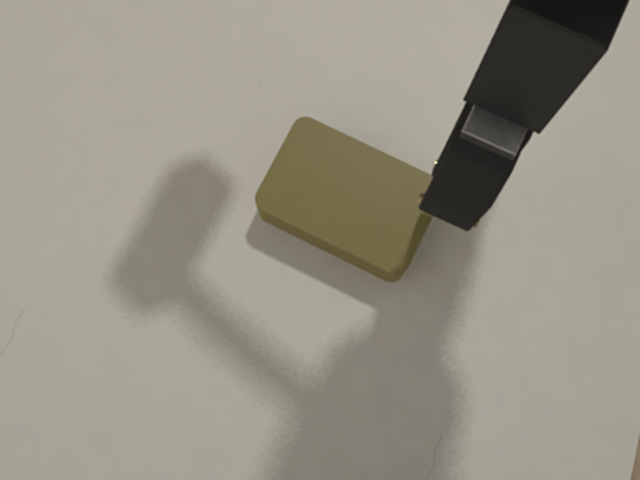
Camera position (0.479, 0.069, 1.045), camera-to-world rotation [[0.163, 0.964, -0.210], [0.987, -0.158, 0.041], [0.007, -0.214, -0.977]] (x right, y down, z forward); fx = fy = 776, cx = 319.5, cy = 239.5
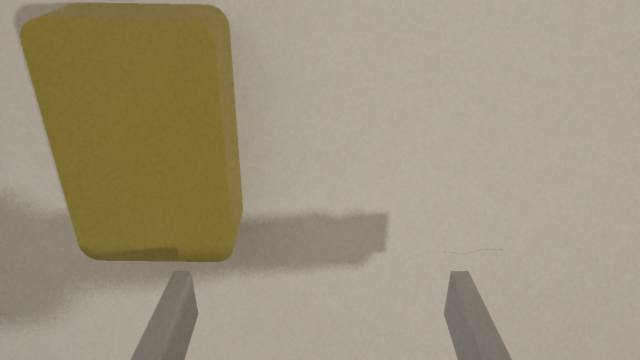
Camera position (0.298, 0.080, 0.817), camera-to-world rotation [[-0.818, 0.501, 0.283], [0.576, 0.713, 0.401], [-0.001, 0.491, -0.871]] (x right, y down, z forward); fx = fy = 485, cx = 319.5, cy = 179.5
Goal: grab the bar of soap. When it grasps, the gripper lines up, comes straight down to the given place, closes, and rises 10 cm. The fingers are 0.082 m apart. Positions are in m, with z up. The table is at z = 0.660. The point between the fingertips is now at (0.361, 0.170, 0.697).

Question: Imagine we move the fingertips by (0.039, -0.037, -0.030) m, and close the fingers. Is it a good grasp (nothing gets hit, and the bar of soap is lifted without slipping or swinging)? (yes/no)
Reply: yes
